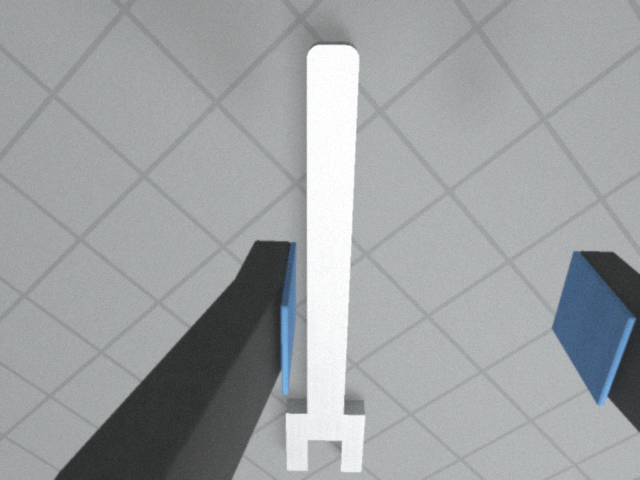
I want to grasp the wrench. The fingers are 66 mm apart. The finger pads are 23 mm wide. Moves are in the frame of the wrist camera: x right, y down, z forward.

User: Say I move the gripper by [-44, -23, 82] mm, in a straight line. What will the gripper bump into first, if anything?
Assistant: The table

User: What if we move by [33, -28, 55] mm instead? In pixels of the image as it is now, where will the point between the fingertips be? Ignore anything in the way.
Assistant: [489, 194]

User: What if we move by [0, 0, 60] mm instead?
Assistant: [394, 271]

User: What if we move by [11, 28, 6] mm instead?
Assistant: [467, 390]

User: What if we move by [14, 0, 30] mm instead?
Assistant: [455, 277]
